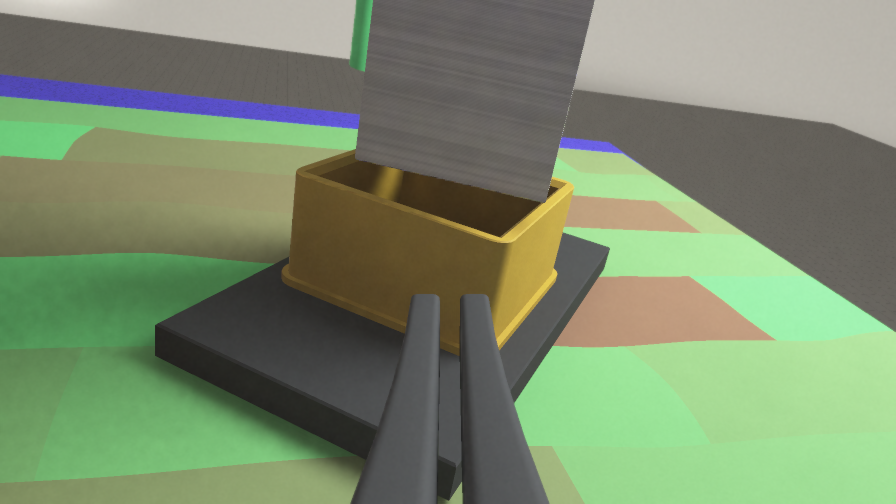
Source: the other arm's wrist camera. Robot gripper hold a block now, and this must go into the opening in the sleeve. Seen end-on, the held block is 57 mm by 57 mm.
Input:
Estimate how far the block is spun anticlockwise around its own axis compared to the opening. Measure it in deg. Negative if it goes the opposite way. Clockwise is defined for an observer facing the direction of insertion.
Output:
+13
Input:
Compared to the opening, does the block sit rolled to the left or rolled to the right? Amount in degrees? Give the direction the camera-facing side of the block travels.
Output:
right, 13°
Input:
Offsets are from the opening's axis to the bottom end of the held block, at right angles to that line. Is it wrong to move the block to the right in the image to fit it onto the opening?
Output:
Yes
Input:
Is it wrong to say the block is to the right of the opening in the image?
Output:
No
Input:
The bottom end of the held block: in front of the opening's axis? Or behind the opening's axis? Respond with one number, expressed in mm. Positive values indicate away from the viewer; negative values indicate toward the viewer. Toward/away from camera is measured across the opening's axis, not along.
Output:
+1.1
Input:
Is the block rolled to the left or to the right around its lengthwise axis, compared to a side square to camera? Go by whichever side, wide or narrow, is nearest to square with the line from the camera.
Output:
left
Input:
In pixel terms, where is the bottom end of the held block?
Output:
(466, 156)
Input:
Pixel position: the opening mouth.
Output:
(445, 177)
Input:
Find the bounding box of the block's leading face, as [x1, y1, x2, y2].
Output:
[354, 120, 557, 203]
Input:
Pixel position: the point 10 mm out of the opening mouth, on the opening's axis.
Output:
(450, 148)
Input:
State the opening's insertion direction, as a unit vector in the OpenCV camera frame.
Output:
[-0.17, 0.90, 0.40]
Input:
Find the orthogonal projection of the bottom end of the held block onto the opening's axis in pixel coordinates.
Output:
(449, 154)
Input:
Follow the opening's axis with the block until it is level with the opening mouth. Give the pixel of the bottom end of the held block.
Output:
(462, 179)
